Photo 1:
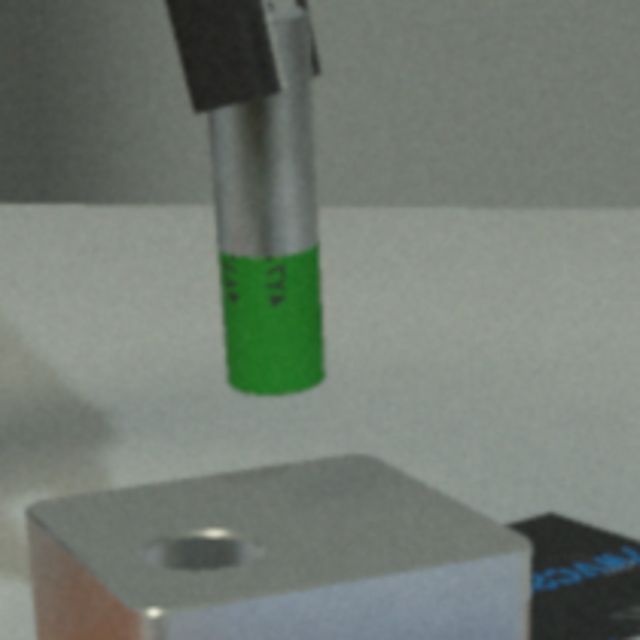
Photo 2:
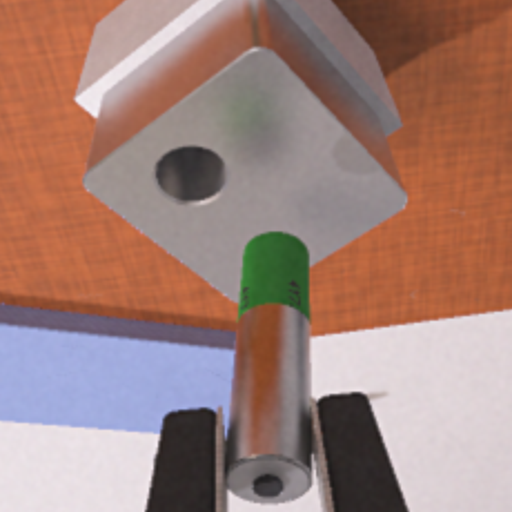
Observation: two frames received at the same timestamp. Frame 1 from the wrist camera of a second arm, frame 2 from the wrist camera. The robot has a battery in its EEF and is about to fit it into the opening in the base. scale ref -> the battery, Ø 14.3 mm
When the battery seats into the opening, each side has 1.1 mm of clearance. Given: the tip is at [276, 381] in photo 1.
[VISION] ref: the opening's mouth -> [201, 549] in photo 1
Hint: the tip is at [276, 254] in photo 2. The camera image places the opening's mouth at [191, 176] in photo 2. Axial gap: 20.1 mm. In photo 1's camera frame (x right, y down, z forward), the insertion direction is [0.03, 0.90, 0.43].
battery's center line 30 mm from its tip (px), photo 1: [264, 169]
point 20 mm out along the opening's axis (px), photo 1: [195, 410]
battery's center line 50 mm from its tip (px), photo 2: [268, 482]
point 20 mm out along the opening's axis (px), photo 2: [190, 236]
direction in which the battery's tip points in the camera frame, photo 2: [0.01, -0.55, 0.84]
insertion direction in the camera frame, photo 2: [-0.10, -0.55, 0.83]
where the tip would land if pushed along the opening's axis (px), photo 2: [269, 194]
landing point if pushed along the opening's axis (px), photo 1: [280, 514]

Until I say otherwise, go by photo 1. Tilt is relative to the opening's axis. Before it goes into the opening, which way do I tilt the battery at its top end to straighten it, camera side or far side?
Far side

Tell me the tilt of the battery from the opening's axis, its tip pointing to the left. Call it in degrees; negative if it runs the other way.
-1.9

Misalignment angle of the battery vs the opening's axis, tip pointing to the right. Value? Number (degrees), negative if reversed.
1.9

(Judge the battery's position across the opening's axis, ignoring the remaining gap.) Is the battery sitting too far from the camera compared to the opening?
Yes

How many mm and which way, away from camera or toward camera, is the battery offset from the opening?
15.5 mm away from the camera.
